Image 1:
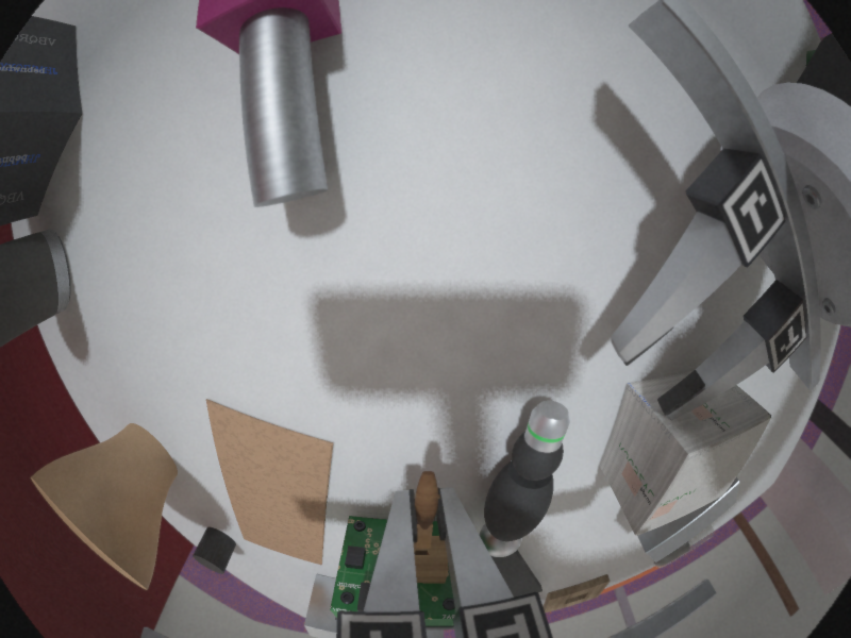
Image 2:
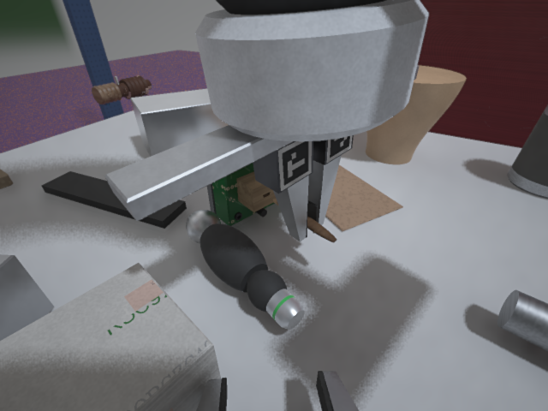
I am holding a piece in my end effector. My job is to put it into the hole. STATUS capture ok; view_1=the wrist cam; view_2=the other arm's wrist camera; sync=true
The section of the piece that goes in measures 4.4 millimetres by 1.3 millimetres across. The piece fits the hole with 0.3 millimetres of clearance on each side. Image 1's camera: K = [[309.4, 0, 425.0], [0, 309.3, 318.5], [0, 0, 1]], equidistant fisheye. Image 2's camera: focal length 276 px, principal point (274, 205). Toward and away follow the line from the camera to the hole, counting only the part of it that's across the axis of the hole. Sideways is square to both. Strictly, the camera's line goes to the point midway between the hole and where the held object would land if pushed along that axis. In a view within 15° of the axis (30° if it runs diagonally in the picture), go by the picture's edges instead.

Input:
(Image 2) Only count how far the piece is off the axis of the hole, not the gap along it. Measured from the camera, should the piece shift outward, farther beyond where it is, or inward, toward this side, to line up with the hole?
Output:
Outward
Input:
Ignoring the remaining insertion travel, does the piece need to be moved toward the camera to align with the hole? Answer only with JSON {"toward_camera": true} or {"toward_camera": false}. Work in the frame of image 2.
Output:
{"toward_camera": false}
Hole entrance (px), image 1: (421, 552)
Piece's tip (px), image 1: (423, 546)
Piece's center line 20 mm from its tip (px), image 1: (425, 513)
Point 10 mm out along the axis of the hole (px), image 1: (422, 539)
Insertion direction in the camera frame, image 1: [-0.03, 0.93, 0.37]
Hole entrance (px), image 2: (266, 194)
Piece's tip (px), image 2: (275, 199)
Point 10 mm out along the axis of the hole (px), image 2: (279, 203)
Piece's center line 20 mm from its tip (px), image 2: (304, 219)
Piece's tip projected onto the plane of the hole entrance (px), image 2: (265, 193)
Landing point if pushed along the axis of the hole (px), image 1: (422, 555)
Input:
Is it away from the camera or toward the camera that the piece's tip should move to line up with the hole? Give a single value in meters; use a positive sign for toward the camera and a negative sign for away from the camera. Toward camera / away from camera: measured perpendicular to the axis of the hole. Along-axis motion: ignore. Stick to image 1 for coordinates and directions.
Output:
-0.0012
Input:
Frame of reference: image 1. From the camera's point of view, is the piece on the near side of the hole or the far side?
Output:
The near side.
